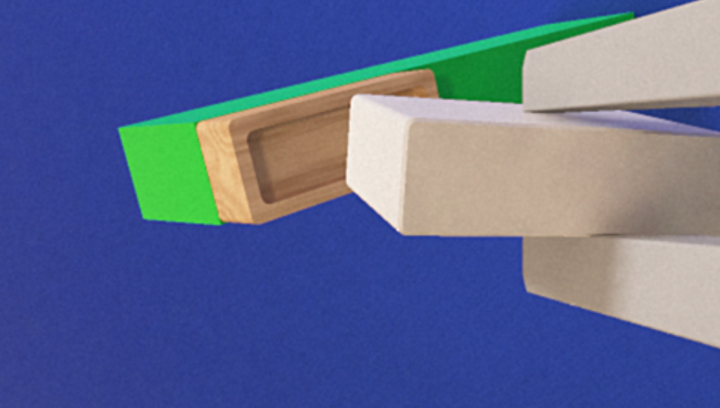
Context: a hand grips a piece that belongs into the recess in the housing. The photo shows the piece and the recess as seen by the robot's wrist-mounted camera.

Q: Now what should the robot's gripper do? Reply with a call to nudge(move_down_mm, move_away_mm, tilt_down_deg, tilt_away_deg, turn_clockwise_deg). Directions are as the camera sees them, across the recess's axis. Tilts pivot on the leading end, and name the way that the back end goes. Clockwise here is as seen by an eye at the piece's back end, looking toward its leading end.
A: nudge(-1.5, 14.0, -8, 24, -15)
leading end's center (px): (494, 147)
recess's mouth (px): (349, 141)
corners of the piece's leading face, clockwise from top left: (351, 93), (628, 110), (620, 194), (345, 187)
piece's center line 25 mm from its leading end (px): (579, 182)
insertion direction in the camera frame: [-0.72, 0.00, 0.69]
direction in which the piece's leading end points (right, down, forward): [-0.38, -0.15, 0.91]
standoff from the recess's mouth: 5.04 cm
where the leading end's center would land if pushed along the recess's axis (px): (273, 152)
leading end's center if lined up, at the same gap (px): (574, 132)
